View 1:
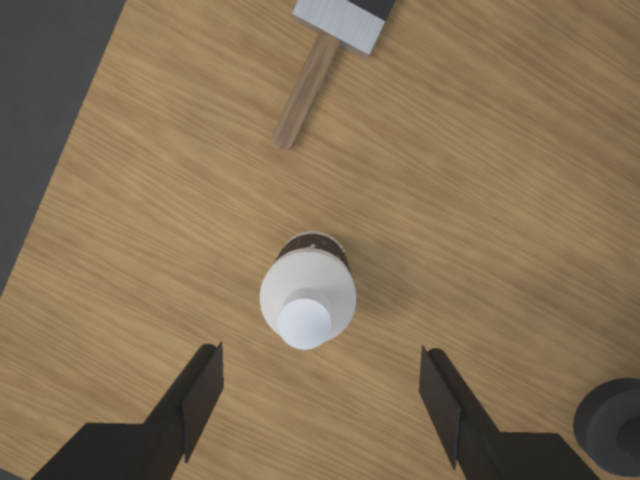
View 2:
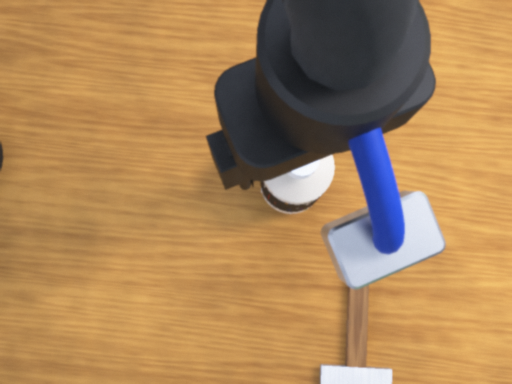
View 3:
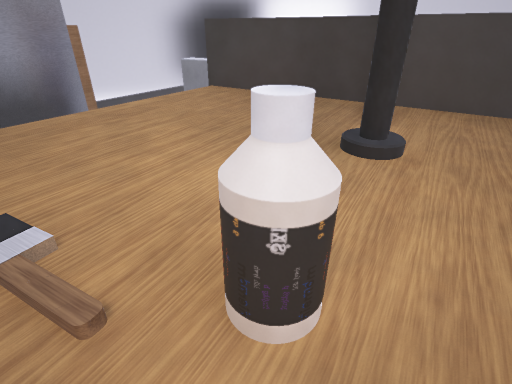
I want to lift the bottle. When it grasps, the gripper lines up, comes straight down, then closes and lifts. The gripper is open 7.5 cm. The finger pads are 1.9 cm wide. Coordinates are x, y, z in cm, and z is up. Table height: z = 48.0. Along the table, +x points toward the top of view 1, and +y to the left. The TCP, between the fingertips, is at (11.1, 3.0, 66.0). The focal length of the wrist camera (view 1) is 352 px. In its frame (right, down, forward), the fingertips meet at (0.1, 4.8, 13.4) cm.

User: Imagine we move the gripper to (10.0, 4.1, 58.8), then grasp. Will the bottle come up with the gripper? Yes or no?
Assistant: Yes
